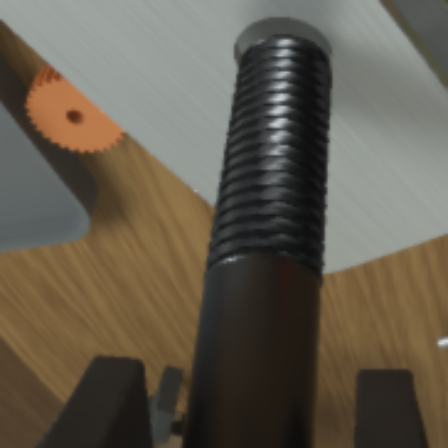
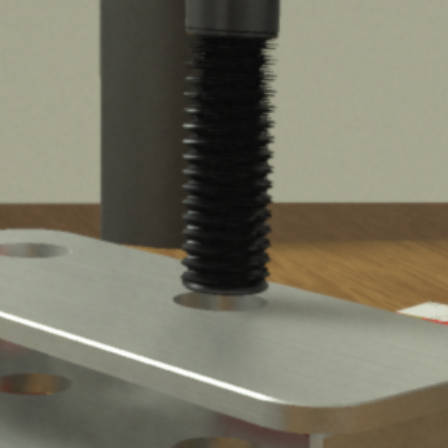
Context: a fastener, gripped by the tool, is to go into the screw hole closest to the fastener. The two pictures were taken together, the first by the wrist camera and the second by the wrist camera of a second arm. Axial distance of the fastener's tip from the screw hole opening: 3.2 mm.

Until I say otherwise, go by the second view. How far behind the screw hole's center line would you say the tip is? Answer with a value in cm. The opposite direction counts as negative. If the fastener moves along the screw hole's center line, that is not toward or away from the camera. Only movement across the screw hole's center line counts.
0.0
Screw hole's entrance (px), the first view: (283, 56)
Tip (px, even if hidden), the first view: (286, 68)
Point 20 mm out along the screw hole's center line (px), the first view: (274, 124)
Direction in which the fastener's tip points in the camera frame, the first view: [0.01, -0.71, 0.70]
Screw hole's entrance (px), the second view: (220, 300)
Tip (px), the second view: (225, 287)
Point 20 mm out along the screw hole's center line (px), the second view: (222, 209)
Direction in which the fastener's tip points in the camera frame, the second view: [-0.06, 0.95, 0.31]
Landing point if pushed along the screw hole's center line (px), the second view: (224, 301)
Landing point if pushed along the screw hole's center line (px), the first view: (287, 58)
